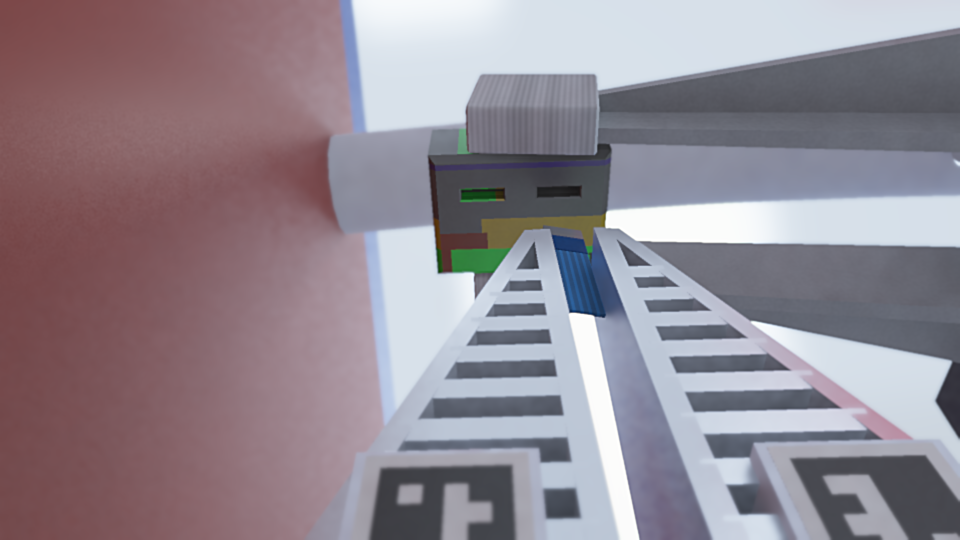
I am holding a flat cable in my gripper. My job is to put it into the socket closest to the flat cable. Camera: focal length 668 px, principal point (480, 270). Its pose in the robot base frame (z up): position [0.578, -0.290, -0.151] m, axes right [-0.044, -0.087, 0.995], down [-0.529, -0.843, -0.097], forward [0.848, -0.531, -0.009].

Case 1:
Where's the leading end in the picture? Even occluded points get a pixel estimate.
(561, 230)
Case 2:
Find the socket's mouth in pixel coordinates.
(558, 192)
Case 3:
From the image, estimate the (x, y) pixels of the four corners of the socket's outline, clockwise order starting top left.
(537, 187), (580, 186), (579, 197), (536, 198)
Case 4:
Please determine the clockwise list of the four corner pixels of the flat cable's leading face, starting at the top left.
(543, 225), (580, 230), (579, 235), (542, 230)
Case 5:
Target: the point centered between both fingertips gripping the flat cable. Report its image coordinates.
(570, 264)
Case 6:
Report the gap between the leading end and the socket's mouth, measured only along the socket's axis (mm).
8 mm
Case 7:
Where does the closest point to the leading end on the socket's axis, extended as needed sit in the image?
(562, 211)
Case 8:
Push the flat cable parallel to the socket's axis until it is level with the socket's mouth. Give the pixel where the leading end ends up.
(557, 211)
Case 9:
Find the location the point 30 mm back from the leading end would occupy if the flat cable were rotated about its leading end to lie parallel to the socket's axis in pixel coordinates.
(580, 321)
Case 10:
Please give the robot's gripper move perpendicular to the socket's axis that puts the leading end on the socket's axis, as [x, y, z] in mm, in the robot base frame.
[0.0, 4.3, 0.3]
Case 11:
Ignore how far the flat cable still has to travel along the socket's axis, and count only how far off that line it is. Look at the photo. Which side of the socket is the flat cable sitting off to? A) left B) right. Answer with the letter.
A
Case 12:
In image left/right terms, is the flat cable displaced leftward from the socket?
Yes
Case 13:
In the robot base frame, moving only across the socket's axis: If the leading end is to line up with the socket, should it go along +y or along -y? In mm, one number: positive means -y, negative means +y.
-4
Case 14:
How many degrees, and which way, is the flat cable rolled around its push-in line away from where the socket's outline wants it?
11° clockwise.
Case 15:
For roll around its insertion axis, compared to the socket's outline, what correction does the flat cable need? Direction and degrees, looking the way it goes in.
Counterclockwise 11°
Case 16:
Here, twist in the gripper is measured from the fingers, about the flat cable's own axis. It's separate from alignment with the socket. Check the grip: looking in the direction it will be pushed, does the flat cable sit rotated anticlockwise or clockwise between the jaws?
It sits rotated clockwise between the jaws.
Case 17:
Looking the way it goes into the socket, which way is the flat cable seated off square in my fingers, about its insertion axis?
Clockwise
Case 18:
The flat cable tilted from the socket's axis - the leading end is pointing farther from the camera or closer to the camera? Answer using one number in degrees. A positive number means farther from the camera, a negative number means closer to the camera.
5
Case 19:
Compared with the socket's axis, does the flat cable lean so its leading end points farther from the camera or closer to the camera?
farther
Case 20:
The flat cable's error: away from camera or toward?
Away from the camera.
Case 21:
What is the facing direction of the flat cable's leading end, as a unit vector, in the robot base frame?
[1.00, -0.08, 0.04]
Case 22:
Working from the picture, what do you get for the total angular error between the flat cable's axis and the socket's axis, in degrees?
5°
